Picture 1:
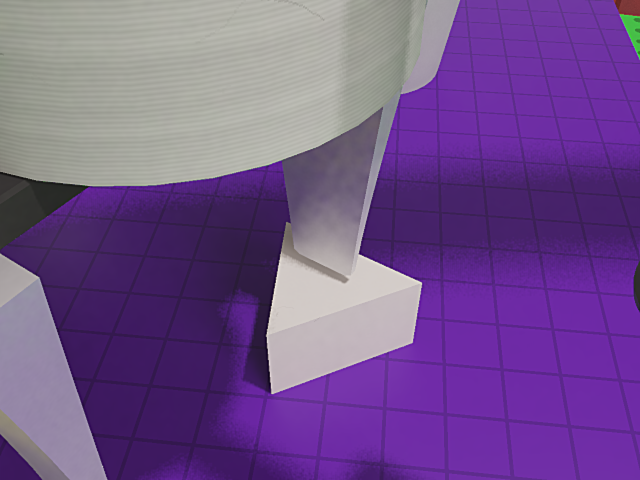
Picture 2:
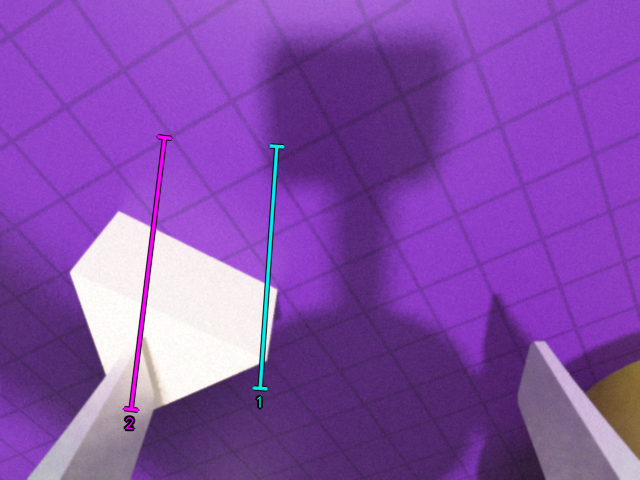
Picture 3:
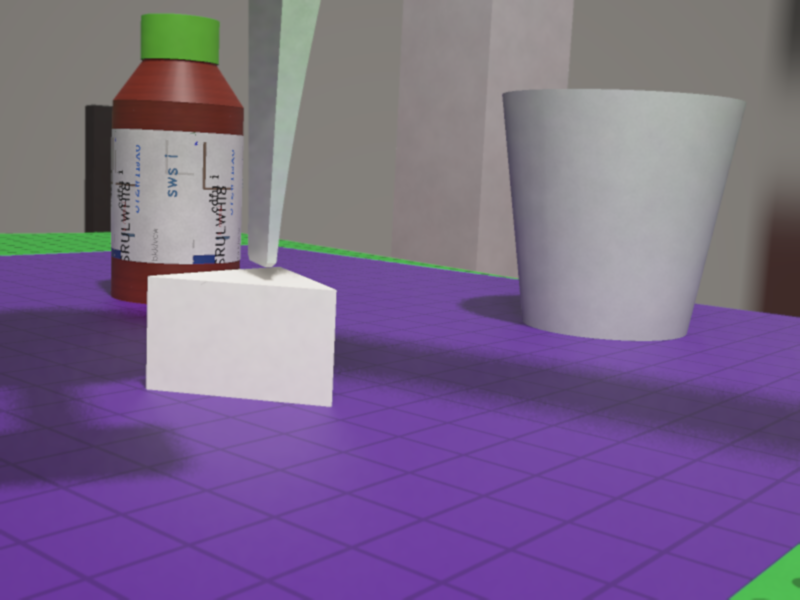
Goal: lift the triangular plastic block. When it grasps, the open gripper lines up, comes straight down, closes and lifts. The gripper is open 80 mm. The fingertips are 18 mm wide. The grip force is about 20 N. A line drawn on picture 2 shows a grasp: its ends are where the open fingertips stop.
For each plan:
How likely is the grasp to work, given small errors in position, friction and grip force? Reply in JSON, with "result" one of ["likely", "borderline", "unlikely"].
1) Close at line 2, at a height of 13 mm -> {"result": "likely"}
